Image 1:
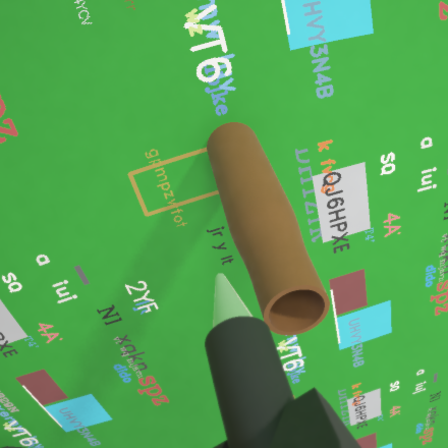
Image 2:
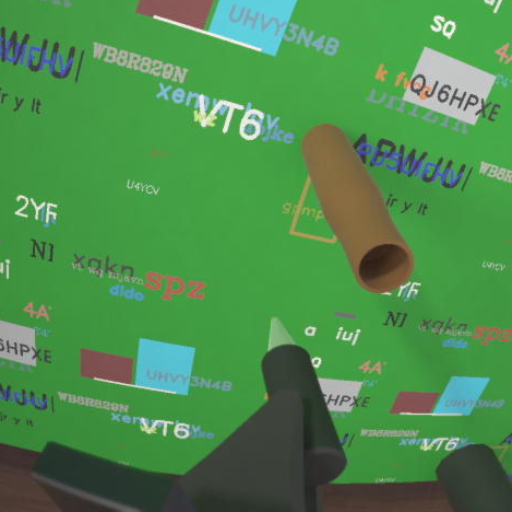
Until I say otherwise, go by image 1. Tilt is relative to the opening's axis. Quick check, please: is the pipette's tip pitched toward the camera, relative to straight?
Yes

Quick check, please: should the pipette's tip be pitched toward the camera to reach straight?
No

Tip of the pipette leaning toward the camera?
Yes

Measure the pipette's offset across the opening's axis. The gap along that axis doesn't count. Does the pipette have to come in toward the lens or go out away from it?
out

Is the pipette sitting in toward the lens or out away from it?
in

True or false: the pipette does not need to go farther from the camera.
False

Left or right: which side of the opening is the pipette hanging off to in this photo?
left

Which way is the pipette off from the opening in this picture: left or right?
left
